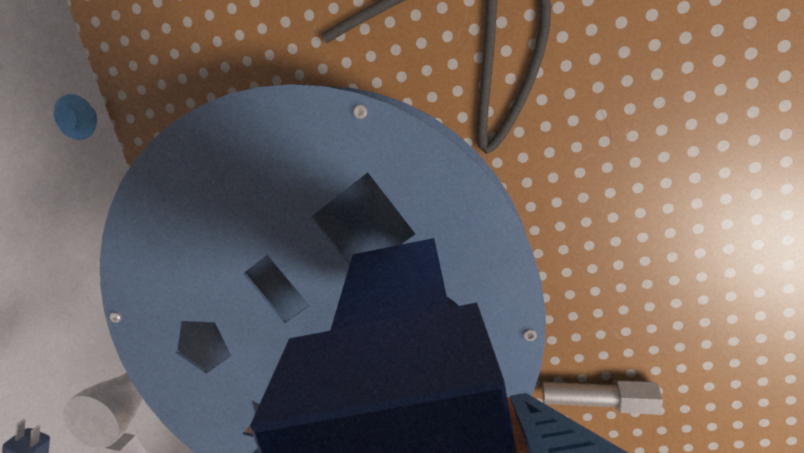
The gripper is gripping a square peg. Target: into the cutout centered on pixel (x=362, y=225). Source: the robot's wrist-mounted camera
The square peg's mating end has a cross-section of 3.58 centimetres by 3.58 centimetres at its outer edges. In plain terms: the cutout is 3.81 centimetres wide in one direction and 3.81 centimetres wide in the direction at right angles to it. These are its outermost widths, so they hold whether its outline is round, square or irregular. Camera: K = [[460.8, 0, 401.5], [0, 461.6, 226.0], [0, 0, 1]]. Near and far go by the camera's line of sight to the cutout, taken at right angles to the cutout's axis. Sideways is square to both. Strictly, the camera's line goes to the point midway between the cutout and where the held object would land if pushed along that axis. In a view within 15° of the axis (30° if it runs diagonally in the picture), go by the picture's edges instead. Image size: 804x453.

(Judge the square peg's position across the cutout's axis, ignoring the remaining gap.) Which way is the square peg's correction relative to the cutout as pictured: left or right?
Left

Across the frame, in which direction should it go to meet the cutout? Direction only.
left

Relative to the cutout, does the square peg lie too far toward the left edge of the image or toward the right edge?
It lies too far toward the right edge.

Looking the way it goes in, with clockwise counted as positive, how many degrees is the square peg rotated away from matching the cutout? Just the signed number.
+26

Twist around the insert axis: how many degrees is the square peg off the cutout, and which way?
26°, clockwise

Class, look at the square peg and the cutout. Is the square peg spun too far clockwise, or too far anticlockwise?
clockwise

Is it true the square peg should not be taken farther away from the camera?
Yes

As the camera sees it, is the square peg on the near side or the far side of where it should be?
the far side

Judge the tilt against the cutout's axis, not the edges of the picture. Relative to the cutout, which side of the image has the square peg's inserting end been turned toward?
Left
